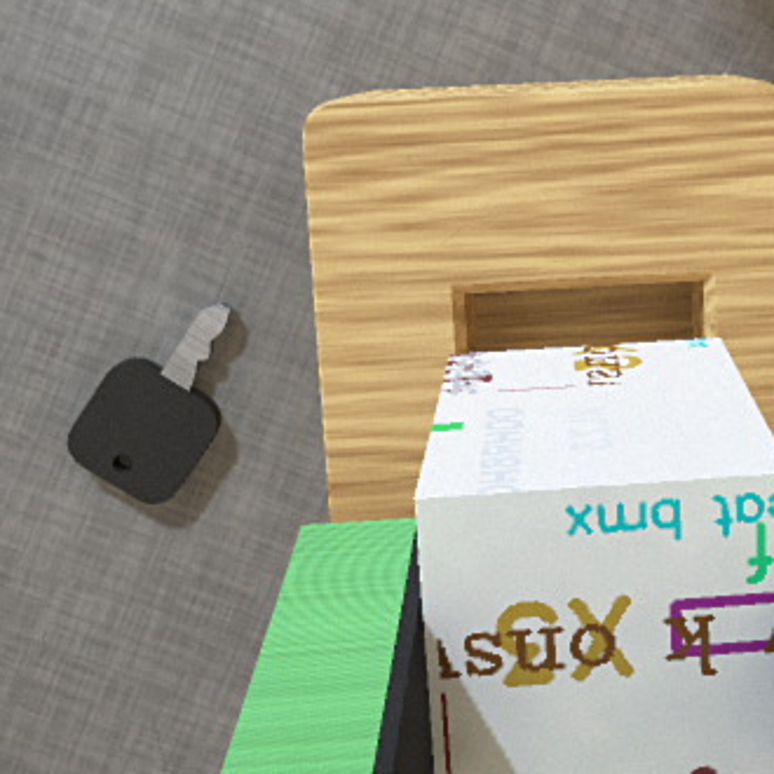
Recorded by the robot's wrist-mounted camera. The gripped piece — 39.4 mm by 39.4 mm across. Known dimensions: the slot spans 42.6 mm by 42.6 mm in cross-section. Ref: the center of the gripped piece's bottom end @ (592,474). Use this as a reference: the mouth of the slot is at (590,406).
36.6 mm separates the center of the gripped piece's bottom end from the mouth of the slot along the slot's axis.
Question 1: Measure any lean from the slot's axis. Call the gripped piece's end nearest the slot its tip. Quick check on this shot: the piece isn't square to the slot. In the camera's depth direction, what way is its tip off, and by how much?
Toward the camera, 2°
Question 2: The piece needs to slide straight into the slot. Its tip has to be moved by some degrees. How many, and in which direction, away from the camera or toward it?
2 degrees, away from the camera.
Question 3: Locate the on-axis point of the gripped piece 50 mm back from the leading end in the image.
(612,656)
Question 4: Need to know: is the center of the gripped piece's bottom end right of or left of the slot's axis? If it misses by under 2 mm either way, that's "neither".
neither
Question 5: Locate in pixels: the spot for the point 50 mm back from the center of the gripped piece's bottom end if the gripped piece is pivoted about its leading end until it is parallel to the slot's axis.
(603,641)
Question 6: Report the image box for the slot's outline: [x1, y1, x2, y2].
[463, 282, 713, 529]
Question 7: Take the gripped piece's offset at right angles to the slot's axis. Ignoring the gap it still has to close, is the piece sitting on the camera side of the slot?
Yes
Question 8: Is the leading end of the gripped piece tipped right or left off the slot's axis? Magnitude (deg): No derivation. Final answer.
left, 1°
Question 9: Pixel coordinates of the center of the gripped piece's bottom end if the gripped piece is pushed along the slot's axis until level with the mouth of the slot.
(587,401)
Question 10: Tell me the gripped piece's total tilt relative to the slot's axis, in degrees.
2°
